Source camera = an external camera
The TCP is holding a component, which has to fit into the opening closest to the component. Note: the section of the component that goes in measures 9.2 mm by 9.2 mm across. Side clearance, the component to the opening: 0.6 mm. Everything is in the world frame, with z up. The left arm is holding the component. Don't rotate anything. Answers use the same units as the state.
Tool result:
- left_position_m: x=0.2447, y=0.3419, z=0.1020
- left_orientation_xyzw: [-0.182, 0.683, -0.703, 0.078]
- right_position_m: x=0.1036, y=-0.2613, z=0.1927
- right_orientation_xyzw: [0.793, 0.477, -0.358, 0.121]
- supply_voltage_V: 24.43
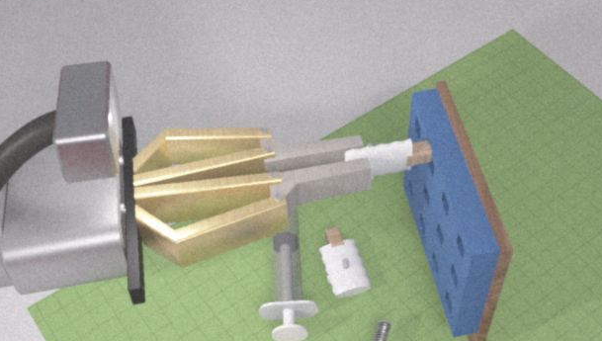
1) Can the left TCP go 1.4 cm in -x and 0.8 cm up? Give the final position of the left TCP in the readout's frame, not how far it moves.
x=0.2307, y=0.3419, z=0.1100
